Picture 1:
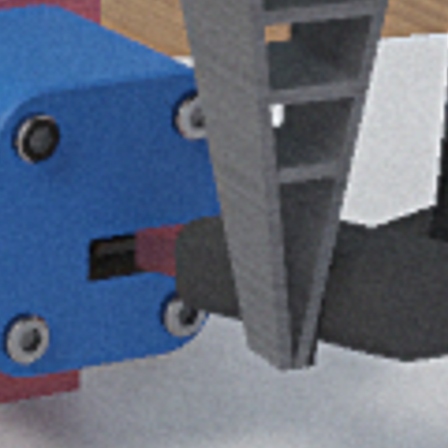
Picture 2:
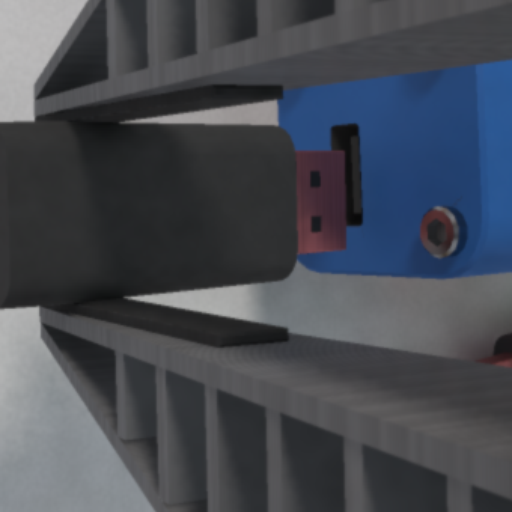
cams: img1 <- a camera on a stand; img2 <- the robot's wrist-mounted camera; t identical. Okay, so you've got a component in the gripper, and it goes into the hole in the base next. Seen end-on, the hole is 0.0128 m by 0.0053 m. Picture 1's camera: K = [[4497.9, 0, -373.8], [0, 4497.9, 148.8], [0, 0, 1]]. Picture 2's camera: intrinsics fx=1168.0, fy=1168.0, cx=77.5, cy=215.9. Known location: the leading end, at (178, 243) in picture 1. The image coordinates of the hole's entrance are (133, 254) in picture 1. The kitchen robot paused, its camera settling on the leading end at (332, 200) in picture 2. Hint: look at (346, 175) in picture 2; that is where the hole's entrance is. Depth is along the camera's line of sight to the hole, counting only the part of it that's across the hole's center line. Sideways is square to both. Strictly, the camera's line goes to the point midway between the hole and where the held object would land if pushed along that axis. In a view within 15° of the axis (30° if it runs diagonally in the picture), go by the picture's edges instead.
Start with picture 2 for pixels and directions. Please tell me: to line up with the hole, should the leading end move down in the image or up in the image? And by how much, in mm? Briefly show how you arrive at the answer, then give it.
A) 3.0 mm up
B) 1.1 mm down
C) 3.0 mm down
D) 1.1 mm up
Leading end at (332, 200), hole at (346, 175)
Gap along the axis ≈ 4.5 mm
Pushed straight in, it lands at (360, 198)
Its miss has a component of 24.0 px down in the image
Scale that way ≈ 8.05 px/mm
Offset = 24.0 / 8.05 = 3.0 mm
Answer: A
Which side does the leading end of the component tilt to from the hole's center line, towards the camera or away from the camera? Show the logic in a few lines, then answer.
Leading end at (332, 200)
30 mm back along its center line: (148, 208)
If it were straight, that would be at (120, 211)
The difference has a component of 24.4 px towards the camera
At about 4.9 px/mm, that's 24.4 / 4.9 = 5.0 mm
Its tail end leans asin(5.0 / 30) = 10° that way, so its leading end points away from the camera
Answer: away
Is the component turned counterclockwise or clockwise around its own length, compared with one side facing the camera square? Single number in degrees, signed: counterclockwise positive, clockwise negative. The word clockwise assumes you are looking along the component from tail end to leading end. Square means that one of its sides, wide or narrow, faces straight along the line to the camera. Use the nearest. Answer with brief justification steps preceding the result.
Across its leading end, its midline runs from (330, 150) to (333, 249)
Square to the camera, that would run from (329, 150) to (334, 249)
So it's rolled about 2° clockwise
Answer: -2
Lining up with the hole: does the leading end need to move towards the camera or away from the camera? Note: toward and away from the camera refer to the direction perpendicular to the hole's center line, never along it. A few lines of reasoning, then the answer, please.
Picture 2: leading end at (332, 200), hole at (346, 175)
Picture 1: leading end at (178, 243), hole at (133, 254)
Let g be the gap along the axis, d the offset away from picture 2's camera, and s the offset downward in picture 2
s ≈ 3.0 mm
In picture 2 it looks 1.8 mm out along the axis: 0.74 g + 0.67 d - 0.01 s = 1.8
In picture 1 it looks -3.5 mm across the axis (down is positive): 0.86 d - 0.51 s = -3.5
Solving: g = 4.5 mm, d = -2.3 mm
Answer: away
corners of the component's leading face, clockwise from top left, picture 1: (134, 229), (220, 218), (221, 256), (135, 268)
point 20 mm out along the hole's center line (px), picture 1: (232, 306)
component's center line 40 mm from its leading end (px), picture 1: (385, 292)
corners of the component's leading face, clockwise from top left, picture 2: (316, 151), (345, 150), (347, 250), (318, 249)
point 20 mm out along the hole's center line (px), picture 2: (215, 180)
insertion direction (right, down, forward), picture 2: [0.87, -0.05, 0.48]
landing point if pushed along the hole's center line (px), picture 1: (156, 231)
